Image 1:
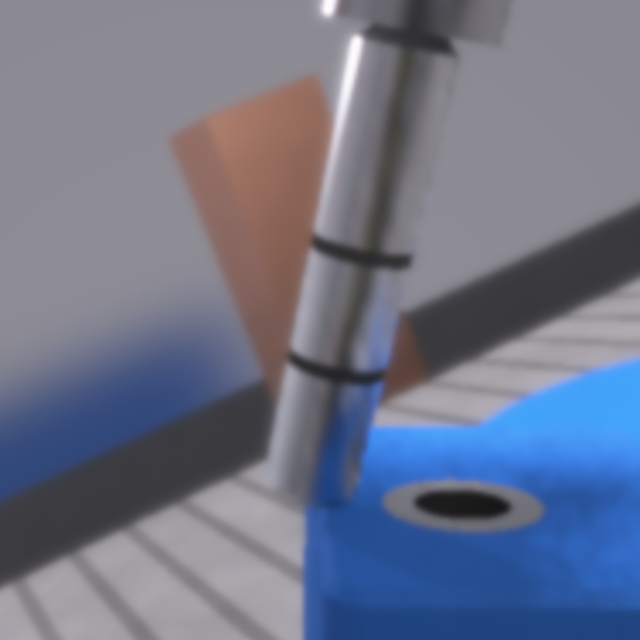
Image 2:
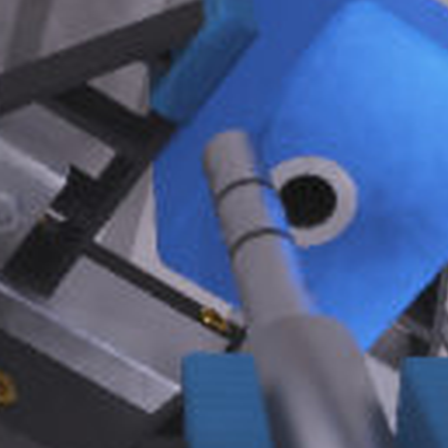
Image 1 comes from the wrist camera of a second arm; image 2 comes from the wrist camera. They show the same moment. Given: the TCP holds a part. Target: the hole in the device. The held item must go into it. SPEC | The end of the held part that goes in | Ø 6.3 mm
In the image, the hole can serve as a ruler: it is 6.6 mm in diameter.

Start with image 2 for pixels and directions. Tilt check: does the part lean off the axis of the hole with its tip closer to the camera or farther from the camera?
Closer

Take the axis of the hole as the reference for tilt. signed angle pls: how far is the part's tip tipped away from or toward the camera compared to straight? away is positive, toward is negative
-11°

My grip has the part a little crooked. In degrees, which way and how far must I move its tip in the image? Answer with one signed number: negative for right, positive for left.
-3°

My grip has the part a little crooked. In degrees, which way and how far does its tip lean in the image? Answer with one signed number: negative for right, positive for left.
3°

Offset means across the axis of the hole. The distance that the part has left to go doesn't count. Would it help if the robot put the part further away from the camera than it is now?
Yes

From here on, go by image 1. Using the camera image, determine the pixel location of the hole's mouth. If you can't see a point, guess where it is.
(462, 504)

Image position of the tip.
(307, 493)

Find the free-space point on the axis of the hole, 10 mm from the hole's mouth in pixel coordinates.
(470, 358)

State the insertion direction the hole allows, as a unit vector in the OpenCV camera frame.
[0.00, 0.96, 0.29]

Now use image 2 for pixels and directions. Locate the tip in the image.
(229, 150)

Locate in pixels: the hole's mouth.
(305, 201)

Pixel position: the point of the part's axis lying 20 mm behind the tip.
(270, 280)

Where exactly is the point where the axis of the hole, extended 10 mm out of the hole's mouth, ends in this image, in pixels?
(320, 249)

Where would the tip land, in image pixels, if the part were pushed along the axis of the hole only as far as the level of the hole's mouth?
(229, 148)

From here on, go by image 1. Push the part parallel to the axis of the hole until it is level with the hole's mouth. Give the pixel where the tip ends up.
(307, 501)
